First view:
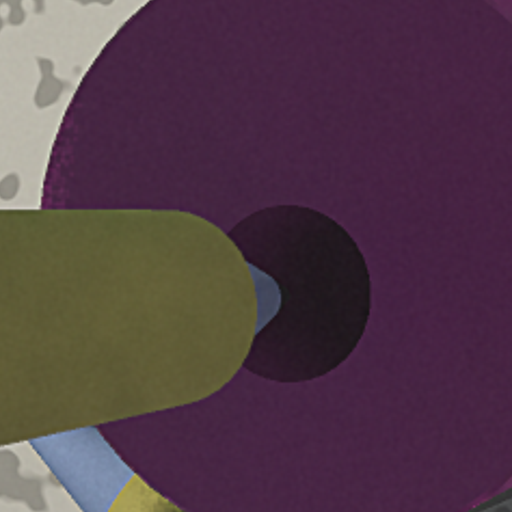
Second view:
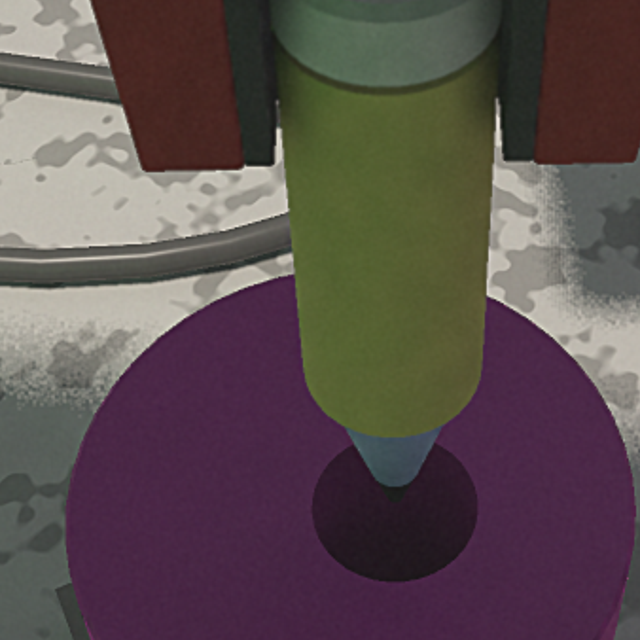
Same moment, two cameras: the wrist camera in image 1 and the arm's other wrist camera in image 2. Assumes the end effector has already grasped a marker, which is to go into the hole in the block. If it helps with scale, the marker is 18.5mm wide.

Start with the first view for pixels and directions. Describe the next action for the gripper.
It's lined up and straight, so push it straight in.
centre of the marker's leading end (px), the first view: (282, 295)
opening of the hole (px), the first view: (287, 293)
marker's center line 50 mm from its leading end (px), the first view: (45, 321)
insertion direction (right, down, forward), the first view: [0.30, -0.03, 0.95]
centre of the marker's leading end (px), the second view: (395, 496)
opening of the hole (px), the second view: (394, 505)
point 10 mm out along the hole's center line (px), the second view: (394, 461)
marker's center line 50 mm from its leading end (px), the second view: (390, 225)
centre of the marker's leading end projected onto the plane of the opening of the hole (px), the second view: (395, 504)
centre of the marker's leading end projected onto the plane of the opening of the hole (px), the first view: (289, 294)
